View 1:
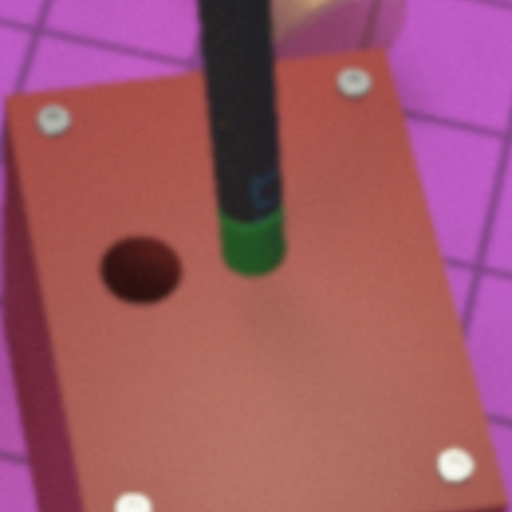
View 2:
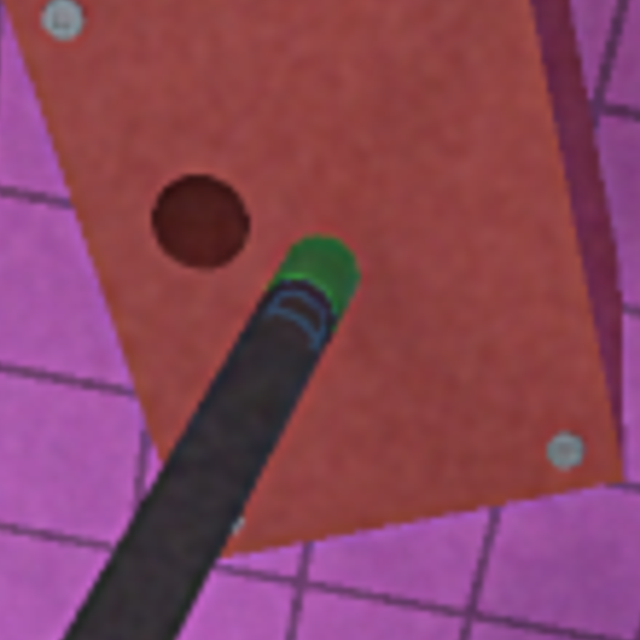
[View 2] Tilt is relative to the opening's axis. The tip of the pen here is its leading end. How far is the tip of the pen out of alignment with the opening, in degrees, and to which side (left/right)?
8 degrees, right
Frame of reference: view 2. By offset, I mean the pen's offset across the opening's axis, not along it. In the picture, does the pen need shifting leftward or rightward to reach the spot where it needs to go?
It needs shifting leftward.
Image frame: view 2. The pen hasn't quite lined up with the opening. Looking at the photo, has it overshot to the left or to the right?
It has overshot to the right.
